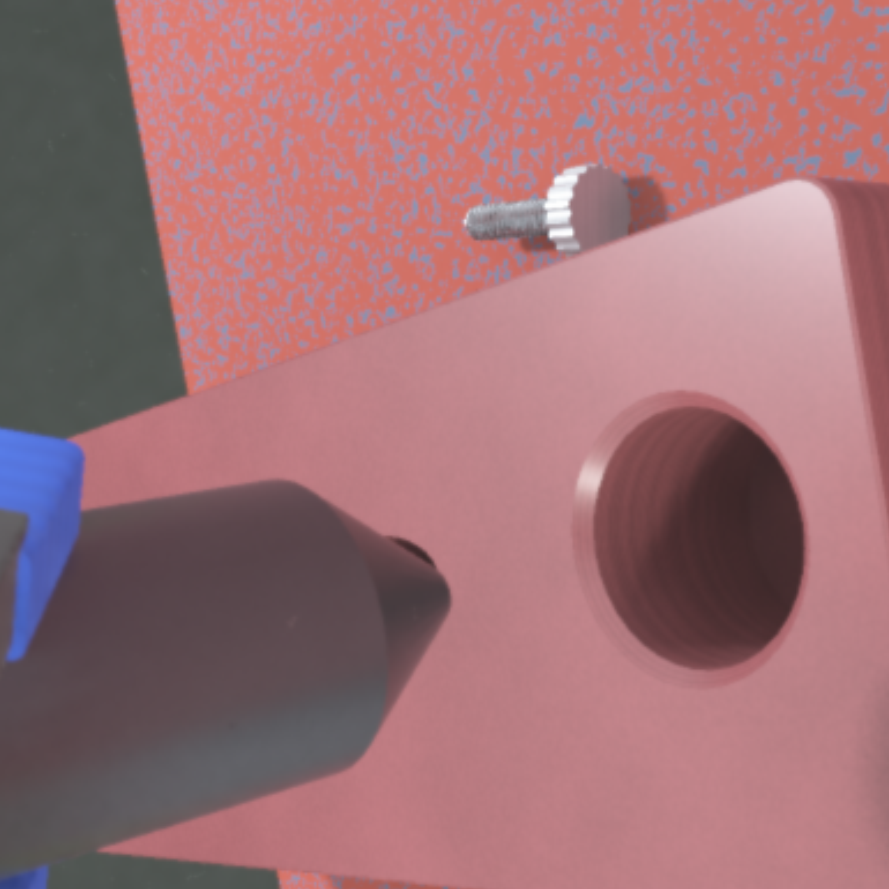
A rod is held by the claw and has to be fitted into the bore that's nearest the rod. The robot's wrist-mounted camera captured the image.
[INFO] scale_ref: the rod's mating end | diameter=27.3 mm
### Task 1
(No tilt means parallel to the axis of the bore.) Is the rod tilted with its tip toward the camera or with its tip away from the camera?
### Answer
It's tilted 2.4° with its tip toward the camera.
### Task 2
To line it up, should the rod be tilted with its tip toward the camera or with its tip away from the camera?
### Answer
Tilt it 2.4° with its tip away from the camera.
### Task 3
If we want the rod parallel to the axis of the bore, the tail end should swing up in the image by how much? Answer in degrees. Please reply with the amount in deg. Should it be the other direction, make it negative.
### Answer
3.3
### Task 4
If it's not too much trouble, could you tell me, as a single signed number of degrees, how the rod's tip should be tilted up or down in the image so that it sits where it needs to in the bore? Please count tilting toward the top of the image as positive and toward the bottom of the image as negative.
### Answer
-3.3°
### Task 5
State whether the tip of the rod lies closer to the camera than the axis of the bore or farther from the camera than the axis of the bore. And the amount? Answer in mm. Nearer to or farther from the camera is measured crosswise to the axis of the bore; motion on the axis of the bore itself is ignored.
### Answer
2.3 mm closer
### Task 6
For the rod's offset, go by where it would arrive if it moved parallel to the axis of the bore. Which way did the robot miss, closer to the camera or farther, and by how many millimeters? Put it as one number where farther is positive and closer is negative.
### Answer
-2.3 mm
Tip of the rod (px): (432, 594)
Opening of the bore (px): (681, 540)
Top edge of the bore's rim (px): (660, 409)
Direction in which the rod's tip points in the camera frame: [0.79, -0.16, 0.59]
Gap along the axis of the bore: 40.5 mm
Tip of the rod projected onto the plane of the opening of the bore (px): (699, 551)
